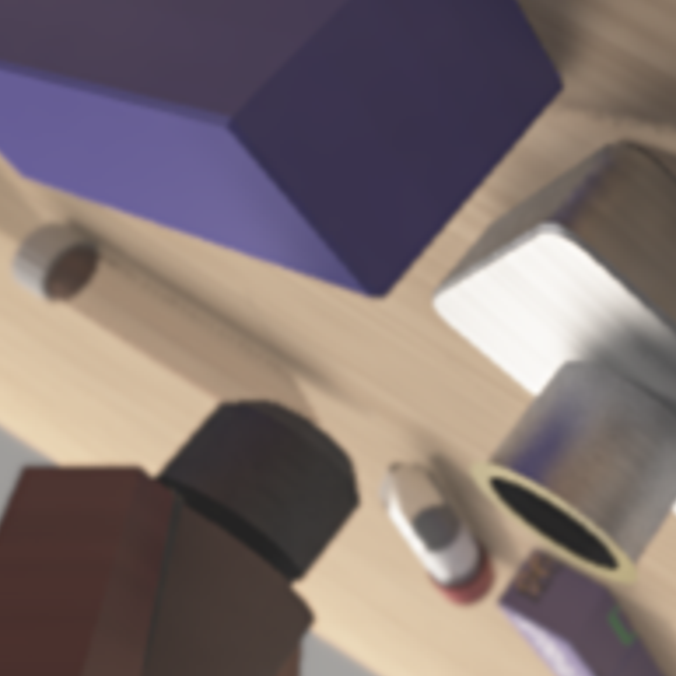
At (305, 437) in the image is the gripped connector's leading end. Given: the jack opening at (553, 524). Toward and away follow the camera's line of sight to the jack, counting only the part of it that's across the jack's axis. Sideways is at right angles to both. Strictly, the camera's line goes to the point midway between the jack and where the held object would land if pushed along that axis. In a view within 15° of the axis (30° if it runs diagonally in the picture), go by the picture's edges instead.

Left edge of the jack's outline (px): (490, 477)
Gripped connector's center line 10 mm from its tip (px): (238, 518)
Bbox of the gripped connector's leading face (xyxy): [255, 398, 355, 474]
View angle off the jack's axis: 77.4 deg
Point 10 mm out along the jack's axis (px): (499, 600)
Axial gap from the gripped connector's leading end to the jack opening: 0.92 cm
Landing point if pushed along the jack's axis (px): (364, 366)

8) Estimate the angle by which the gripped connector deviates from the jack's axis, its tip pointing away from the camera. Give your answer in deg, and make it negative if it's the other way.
6.6

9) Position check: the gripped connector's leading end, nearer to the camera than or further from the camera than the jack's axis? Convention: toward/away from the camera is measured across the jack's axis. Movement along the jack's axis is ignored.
Nearer

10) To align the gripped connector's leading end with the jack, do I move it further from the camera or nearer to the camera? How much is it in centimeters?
Further, 0.73 cm

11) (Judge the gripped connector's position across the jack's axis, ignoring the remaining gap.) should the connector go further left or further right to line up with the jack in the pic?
further right

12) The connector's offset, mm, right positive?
-25.6 mm
